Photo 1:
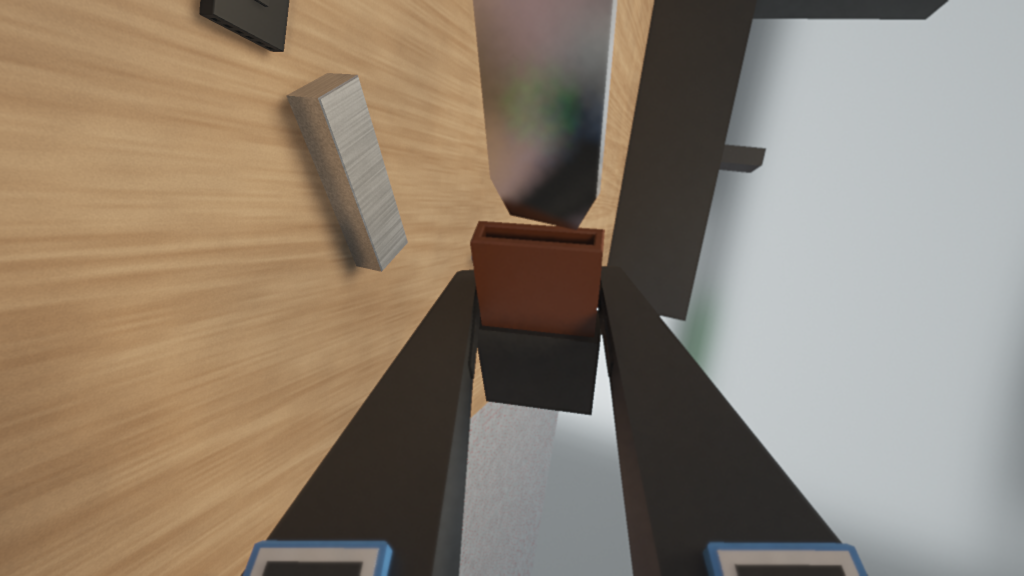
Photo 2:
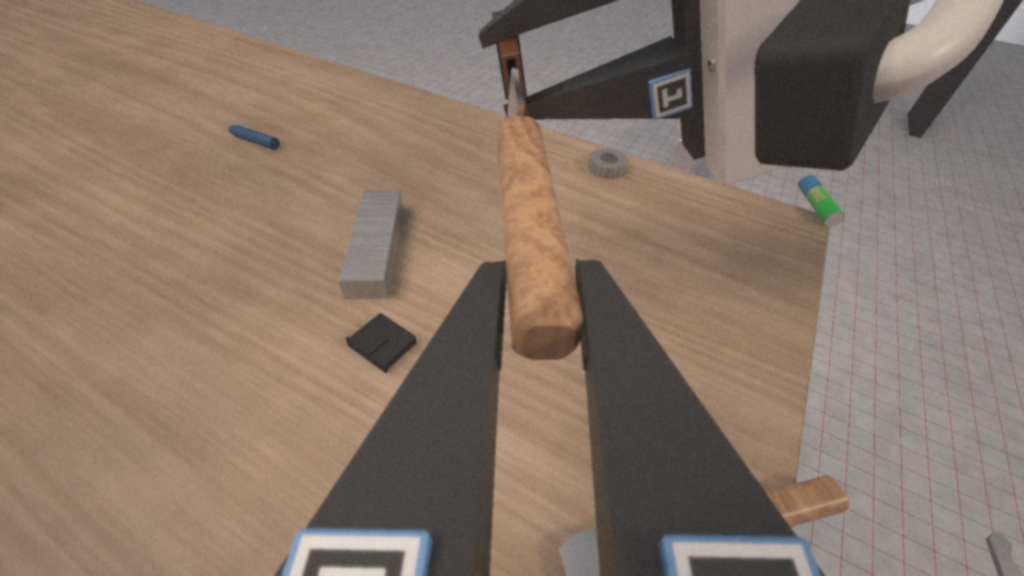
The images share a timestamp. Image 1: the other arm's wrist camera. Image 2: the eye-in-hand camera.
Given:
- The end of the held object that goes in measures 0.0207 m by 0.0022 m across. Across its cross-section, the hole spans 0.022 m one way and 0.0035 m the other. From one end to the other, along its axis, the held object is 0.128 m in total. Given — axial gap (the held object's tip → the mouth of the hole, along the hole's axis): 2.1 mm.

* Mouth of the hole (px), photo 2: (515, 88)
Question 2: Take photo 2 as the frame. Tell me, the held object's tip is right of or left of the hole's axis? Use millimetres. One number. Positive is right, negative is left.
-1.6
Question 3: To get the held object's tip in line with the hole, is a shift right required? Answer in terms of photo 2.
Yes
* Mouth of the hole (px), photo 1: (537, 234)
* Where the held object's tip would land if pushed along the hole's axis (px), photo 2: (510, 86)
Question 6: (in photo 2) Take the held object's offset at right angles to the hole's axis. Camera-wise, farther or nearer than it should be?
Nearer
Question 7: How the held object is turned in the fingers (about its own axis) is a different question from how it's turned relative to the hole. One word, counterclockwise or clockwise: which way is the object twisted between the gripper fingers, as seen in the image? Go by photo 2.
clockwise
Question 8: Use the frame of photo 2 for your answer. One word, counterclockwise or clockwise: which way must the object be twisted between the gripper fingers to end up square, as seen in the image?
counterclockwise
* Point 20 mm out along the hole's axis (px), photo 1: (535, 137)
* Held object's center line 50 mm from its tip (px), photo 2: (520, 151)
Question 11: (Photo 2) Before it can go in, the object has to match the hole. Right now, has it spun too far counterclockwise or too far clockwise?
clockwise
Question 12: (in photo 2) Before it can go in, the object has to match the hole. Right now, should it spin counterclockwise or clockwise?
counterclockwise
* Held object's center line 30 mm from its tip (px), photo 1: (542, 56)
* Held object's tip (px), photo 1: (543, 221)
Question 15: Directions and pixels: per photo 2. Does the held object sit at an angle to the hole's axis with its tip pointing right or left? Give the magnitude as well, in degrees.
0.0 deg
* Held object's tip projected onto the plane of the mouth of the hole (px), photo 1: (543, 230)
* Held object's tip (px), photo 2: (511, 88)
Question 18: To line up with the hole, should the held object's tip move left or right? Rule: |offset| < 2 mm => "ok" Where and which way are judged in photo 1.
ok
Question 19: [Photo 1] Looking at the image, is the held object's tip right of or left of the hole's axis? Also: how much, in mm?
Right, 1.2 mm
